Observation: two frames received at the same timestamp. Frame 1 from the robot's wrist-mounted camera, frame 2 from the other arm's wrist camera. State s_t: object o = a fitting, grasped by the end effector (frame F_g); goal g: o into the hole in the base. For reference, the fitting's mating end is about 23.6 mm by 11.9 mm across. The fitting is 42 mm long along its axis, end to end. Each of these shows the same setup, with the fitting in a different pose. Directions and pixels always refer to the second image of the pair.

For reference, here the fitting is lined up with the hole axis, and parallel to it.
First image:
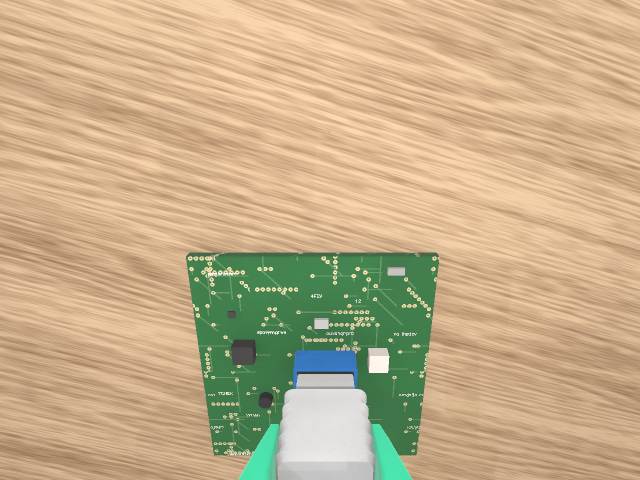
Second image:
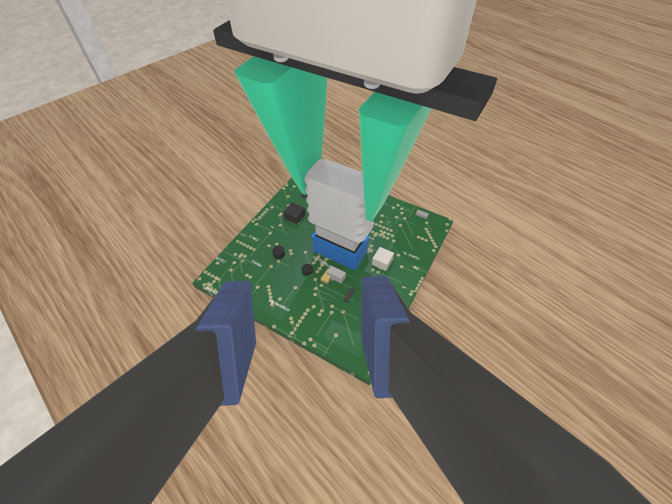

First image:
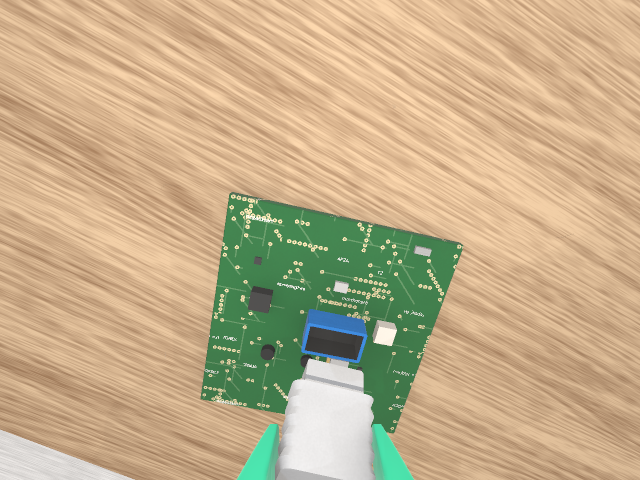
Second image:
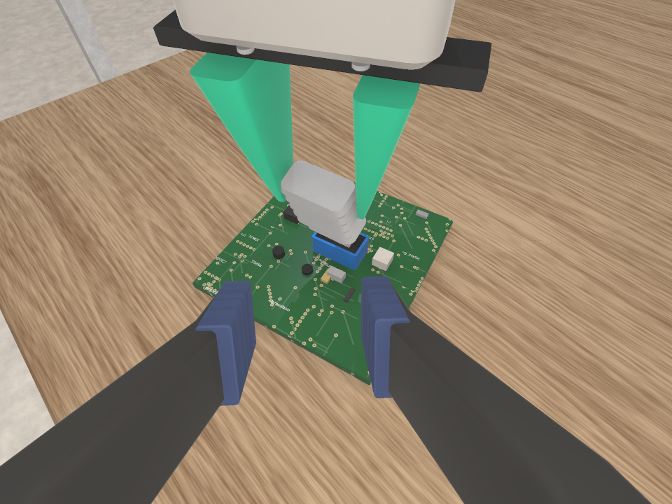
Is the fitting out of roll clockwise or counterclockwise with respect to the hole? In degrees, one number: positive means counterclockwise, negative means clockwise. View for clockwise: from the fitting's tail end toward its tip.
-2
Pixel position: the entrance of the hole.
(340, 236)
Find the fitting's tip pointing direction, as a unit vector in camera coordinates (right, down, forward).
[0.18, 0.38, 0.91]
